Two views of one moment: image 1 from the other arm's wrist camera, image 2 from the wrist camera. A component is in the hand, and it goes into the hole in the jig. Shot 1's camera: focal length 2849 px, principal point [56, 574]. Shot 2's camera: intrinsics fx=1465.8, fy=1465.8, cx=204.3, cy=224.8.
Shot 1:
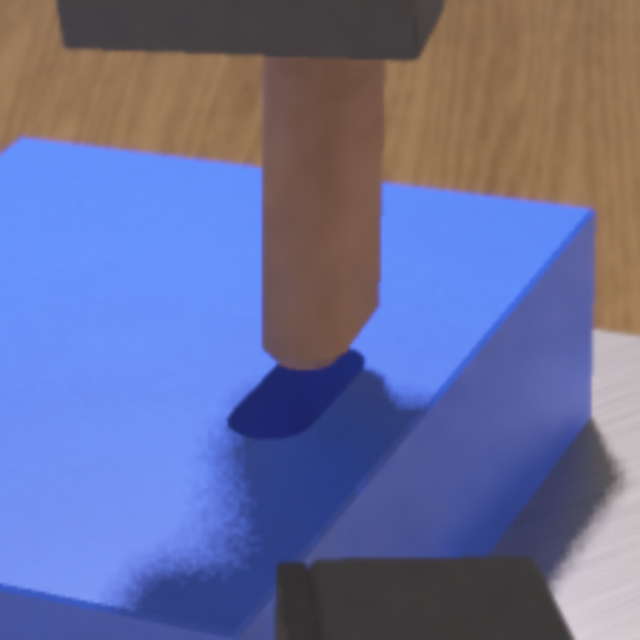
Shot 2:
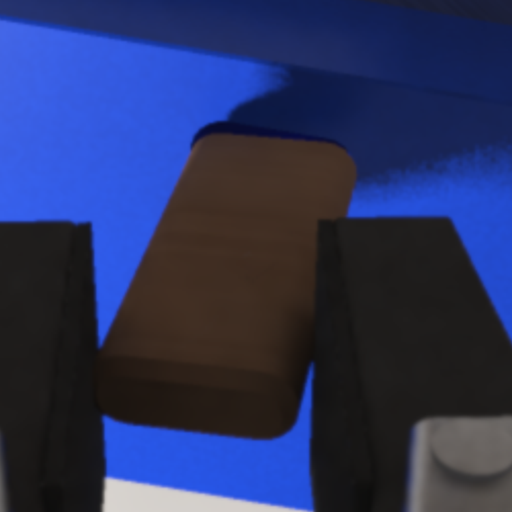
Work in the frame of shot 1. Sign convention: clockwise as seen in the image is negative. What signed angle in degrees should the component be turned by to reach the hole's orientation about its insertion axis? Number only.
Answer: -9.0

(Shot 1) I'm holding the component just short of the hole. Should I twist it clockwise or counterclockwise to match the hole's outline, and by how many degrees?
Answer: Clockwise, 9.0 degrees.

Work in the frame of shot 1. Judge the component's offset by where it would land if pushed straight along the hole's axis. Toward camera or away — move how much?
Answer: 0.9 mm away from the camera.

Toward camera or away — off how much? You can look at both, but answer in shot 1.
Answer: 0.9 mm toward the camera.

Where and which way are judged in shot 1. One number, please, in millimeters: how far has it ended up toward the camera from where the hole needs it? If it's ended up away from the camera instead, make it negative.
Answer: +0.9 mm

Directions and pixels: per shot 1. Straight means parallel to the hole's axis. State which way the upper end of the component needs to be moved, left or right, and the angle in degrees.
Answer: Left, 2.6 degrees

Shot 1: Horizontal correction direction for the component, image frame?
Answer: left

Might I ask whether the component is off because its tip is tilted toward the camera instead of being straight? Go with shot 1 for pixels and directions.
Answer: Yes
